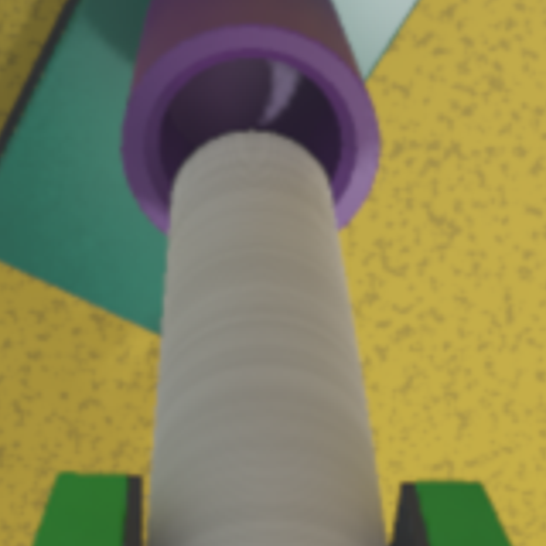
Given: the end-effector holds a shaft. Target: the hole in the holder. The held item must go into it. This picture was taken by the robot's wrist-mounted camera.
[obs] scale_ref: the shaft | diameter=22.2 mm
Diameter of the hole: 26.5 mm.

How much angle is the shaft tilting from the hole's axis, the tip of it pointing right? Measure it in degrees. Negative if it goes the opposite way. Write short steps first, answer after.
Tip at [251, 204]
50 mm back along its center line: [261, 420]
If it were straight, that would be at [262, 399]
The difference has a component of 2.0 px left
At about 9.66 px/mm, that's 2.0 / 9.66 = 0.2 mm
Its back end leans asin(0.2 / 50) = 0° that way
Final answer: 0

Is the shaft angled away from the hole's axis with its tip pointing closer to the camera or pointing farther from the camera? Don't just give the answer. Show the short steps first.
Tip at [251, 204]
50 mm back along its center line: [261, 420]
If it were straight, that would be at [262, 399]
The difference has a component of 21.4 px farther from the camera
At about 8.06 px/mm, that's 21.4 / 8.06 = 2.7 mm
Its back end leans asin(2.7 / 50) = 3° that way, so its tip points closer to the camera
Final answer: Closer

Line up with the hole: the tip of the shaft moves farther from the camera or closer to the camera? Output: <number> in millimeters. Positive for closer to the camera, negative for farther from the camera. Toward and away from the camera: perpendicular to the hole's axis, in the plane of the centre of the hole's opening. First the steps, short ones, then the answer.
Tip at [251, 204], hole at [250, 149]
Gap along the axis ≈ 6.9 mm
Pushed straight in, it lands at [250, 185]
Its miss has a component of 36.1 px farther from the camera
Scale that way ≈ 6.41 px/mm
Offset = 36.1 / 6.41 = 5.6 mm
Final answer: 5.6
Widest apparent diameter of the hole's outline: 185 px
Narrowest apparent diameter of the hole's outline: 170 px
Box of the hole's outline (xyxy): [158, 62, 342, 232]
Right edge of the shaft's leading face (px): [330, 200]
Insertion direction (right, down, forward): [0.05, -0.63, 0.78]
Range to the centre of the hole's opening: 17.0 cm
